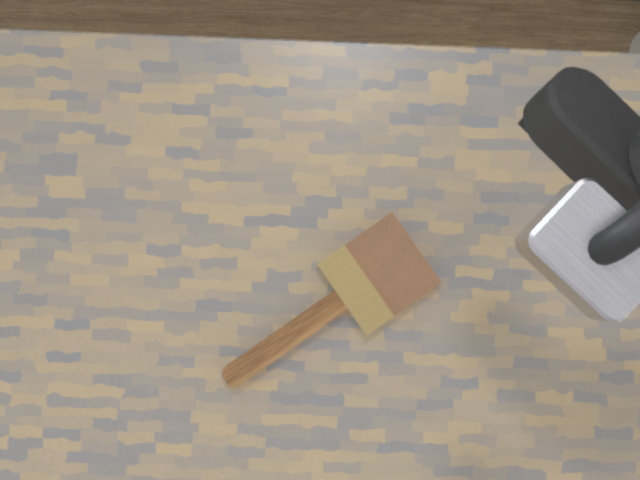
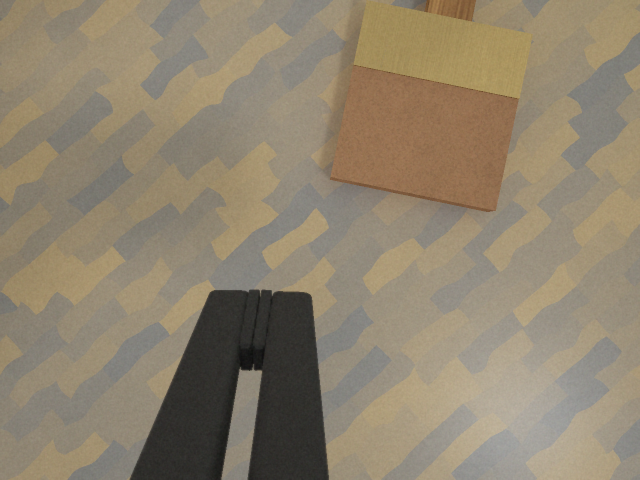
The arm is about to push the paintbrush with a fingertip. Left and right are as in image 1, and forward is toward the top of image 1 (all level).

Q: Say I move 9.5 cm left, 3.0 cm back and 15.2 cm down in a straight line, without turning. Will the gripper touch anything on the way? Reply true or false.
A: true
